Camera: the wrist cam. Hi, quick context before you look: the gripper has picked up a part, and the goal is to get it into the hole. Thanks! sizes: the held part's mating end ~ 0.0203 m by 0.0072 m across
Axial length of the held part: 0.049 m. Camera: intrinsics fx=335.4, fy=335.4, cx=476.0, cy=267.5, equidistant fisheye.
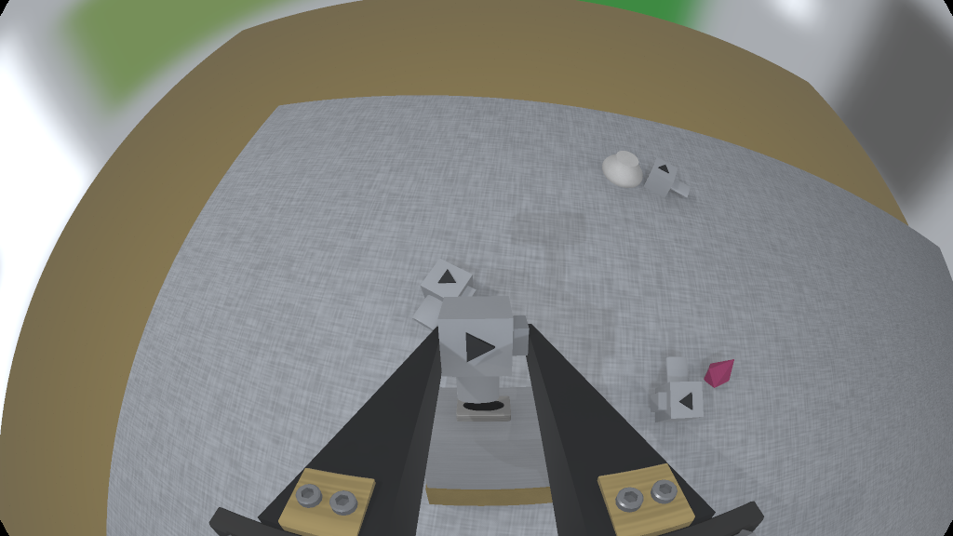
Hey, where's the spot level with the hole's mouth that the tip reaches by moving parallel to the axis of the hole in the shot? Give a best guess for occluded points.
x=478, y=415

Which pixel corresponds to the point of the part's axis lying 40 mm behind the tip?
x=476, y=326

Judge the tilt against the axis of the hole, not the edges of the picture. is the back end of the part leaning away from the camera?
yes

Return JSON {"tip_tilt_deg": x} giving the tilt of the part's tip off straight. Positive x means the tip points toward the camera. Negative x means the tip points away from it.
{"tip_tilt_deg": 6}

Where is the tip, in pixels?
x=478, y=398

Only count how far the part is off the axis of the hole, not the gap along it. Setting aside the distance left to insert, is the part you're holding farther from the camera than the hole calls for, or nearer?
Nearer

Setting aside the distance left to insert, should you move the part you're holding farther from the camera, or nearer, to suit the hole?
Farther

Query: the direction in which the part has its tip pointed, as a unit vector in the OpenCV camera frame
[0.02, 0.96, 0.28]

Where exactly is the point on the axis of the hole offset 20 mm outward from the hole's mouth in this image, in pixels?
x=483, y=377

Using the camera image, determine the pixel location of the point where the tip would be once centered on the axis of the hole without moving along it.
x=483, y=388

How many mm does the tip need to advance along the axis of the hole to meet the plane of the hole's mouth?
12.0 mm

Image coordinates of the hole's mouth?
x=483, y=405

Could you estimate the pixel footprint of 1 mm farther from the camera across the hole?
1.3

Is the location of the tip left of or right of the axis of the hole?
Left

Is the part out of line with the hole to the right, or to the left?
left

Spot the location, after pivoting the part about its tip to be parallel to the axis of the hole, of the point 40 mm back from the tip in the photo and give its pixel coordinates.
x=477, y=331

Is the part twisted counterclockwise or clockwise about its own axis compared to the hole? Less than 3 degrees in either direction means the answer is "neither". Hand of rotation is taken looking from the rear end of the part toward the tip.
neither
